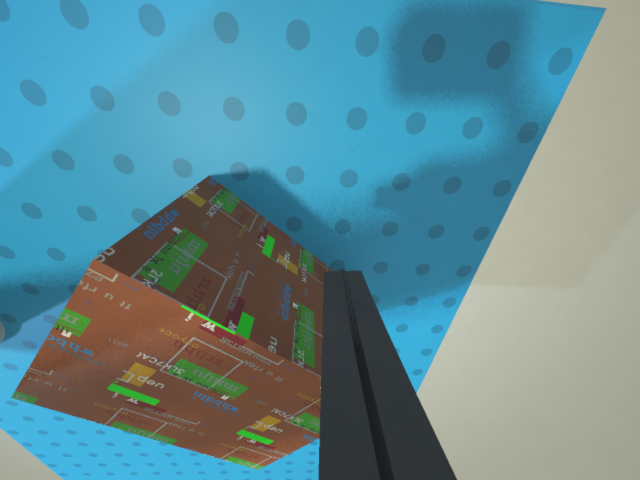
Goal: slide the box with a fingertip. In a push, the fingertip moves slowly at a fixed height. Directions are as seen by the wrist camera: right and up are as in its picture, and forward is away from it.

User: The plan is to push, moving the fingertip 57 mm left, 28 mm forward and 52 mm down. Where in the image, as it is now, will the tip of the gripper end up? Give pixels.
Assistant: [222, 376]

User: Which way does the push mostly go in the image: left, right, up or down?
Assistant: left

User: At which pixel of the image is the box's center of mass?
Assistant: [233, 323]

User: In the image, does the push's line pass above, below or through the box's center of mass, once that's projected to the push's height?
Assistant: Through it

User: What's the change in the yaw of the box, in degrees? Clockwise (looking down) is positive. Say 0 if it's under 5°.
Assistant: 0
